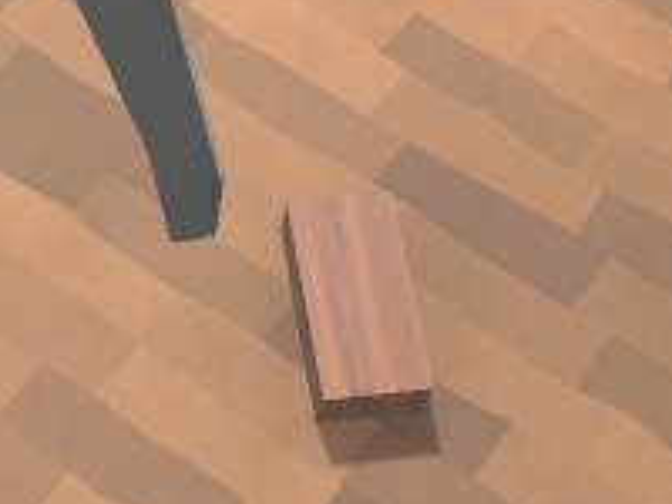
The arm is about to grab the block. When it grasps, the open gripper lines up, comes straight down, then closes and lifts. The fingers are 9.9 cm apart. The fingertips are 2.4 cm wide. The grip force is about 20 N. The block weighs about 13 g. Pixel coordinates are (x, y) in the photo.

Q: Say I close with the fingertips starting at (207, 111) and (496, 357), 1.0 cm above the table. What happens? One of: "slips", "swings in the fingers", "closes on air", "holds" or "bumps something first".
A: holds
